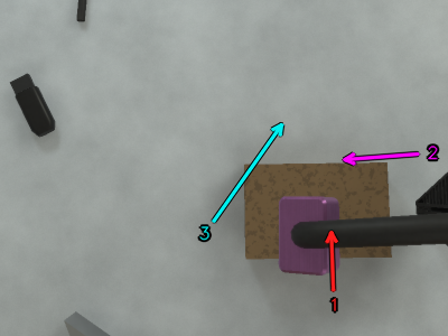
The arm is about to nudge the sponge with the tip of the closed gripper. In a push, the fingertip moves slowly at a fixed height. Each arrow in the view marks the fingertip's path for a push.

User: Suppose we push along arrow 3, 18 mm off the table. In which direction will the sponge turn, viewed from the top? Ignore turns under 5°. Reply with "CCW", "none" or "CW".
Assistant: CW
